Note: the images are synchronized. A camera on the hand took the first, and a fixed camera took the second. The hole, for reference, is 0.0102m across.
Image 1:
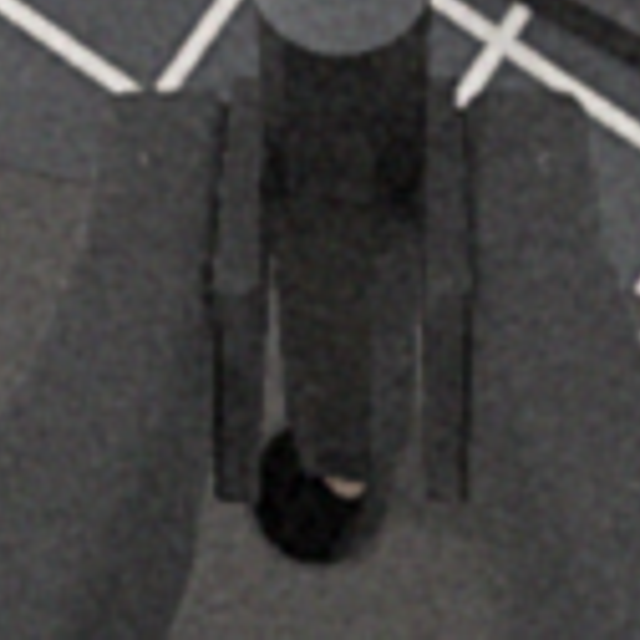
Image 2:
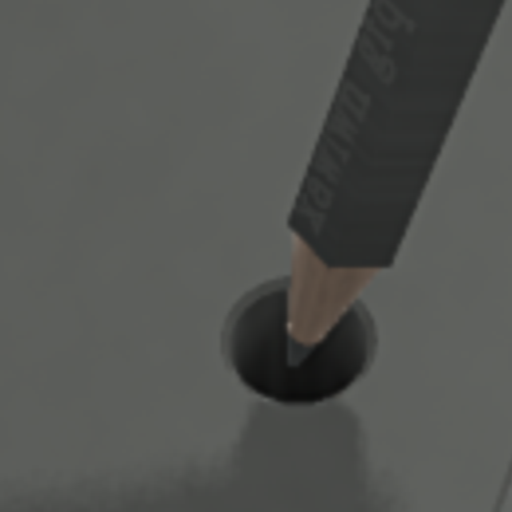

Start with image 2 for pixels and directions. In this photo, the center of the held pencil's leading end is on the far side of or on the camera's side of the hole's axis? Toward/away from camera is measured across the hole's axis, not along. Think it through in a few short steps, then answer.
Leading end at (292, 362), hole at (298, 340)
Gap along the axis ≈ 0.3 mm
Pushed straight in, it lands at (293, 364)
Its miss has a component of 23.2 px towards the camera
Scale that way ≈ 11.55 px/mm
Offset = 23.2 / 11.55 = 2.0 mm
=> camera's side
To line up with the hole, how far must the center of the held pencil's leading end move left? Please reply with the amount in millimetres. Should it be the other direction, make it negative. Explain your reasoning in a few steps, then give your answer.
Leading end at (292, 362), hole at (298, 340)
Gap along the axis ≈ 0.3 mm
Pushed straight in, it lands at (293, 364)
Its miss has a component of 6.5 px left
Scale that way ≈ 13.71 px/mm
Offset = 6.5 / 13.71 = 0.5 mm
=> -0.5
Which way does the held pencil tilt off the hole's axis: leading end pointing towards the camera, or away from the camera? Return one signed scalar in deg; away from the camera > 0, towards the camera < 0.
-2
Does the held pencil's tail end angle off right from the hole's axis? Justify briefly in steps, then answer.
Leading end at (292, 362)
30 mm back along its center line: (397, 100)
If it were straight, that would be at (284, 110)
The difference has a component of 114.3 px right
At about 15.59 px/mm, that's 114.3 / 15.59 = 7.3 mm
Its tail end leans asin(7.3 / 30) = 14° that way, so its leading end points left
=> yes
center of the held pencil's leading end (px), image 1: (349, 492)
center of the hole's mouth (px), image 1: (320, 490)
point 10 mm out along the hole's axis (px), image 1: (331, 486)
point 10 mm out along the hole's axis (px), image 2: (296, 263)
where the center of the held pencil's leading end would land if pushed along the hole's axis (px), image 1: (349, 492)
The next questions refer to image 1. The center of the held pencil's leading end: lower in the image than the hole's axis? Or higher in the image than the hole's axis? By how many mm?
lower, 0.1 mm
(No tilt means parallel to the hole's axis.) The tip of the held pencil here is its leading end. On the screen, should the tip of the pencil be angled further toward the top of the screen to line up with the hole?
Yes
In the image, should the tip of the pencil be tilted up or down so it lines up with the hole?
up
